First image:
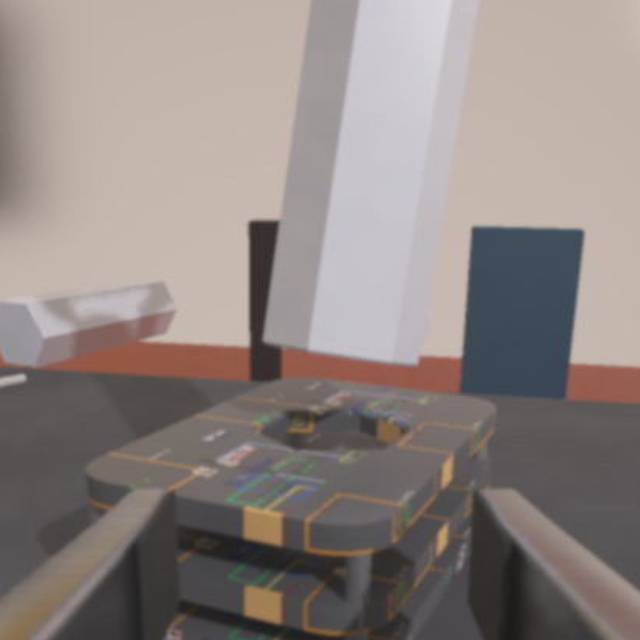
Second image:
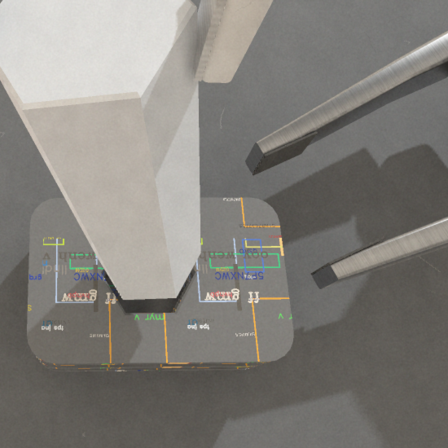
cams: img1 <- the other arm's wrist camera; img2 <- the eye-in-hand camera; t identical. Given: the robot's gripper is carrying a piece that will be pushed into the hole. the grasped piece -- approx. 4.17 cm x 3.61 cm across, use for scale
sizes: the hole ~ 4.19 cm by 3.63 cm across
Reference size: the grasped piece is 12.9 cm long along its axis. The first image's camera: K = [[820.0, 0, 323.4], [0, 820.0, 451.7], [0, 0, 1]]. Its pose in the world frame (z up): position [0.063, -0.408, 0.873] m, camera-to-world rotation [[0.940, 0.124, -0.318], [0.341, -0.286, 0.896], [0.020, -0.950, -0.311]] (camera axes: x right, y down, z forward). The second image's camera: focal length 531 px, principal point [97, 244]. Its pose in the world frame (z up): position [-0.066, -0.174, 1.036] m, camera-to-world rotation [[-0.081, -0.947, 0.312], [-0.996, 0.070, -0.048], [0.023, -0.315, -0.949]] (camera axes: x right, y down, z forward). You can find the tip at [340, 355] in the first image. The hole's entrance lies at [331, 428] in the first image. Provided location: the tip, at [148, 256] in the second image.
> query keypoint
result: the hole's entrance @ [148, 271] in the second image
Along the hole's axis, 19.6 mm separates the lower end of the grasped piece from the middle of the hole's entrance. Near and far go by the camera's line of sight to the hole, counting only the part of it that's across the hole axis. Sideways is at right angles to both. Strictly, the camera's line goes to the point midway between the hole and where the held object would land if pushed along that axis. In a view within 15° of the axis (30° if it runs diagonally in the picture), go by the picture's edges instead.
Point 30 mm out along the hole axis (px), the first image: [334, 317]
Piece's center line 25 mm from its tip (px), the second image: [142, 233]
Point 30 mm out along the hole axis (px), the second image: [157, 251]
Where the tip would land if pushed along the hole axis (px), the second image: [143, 269]
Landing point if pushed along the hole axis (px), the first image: [338, 426]
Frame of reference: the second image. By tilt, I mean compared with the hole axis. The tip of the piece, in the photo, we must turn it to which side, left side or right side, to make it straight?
left
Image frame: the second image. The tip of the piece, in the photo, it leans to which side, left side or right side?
right
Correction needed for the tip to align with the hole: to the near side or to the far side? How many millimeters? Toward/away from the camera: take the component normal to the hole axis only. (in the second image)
Near side, 0.1 mm
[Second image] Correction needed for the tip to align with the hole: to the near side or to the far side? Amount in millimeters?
Near side, 0.1 mm
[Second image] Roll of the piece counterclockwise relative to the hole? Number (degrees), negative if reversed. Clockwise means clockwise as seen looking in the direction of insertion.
-1
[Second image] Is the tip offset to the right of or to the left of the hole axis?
Left
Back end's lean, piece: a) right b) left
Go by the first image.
a
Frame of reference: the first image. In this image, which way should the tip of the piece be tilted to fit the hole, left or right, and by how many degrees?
Right, 7 degrees
